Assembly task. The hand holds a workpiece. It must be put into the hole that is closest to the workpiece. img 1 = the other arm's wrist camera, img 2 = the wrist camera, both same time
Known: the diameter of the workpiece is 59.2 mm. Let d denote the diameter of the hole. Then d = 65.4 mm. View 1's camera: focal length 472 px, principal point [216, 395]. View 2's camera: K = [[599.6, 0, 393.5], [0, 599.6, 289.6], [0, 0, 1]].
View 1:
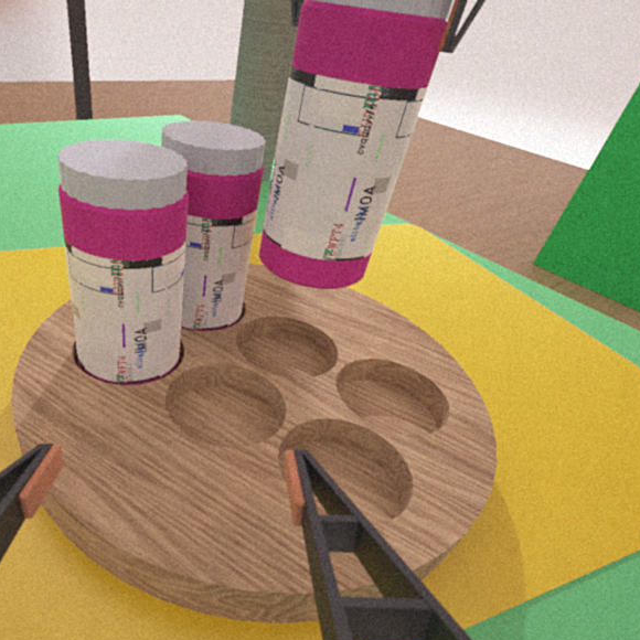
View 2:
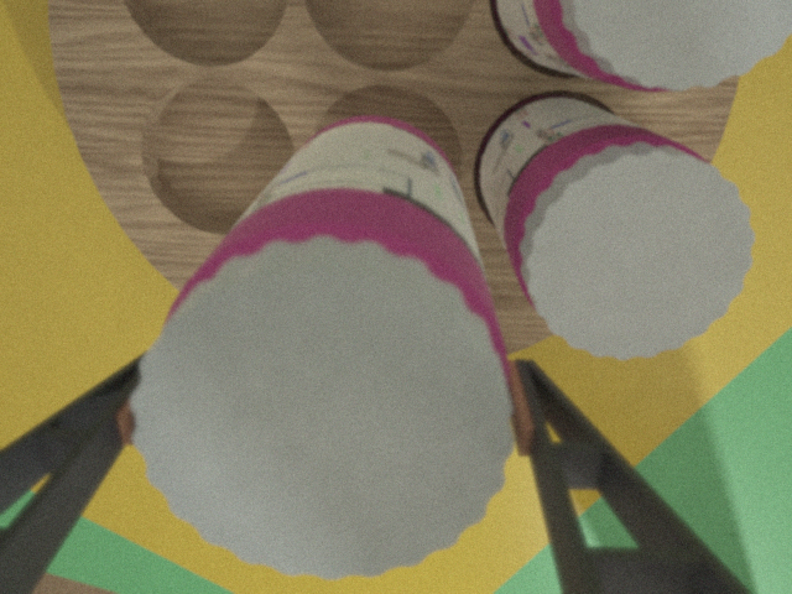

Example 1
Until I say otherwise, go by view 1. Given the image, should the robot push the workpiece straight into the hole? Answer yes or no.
Yes. It's lined up and straight, so push it straight in.
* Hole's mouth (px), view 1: [287, 344]
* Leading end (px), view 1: [310, 264]
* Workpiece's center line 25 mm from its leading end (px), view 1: [322, 220]
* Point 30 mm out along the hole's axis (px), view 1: [297, 303]
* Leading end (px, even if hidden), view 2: [372, 205]
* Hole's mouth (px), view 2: [384, 166]
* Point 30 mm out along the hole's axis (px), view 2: [380, 183]
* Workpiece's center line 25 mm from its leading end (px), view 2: [366, 229]
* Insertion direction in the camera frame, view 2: [0.03, -0.40, 0.92]
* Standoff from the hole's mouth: 55.1 mm
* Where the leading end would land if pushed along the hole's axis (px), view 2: [380, 170]
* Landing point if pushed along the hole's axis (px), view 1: [290, 344]
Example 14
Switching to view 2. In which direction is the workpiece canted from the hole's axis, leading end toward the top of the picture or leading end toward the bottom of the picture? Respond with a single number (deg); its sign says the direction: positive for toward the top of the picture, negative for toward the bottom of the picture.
1
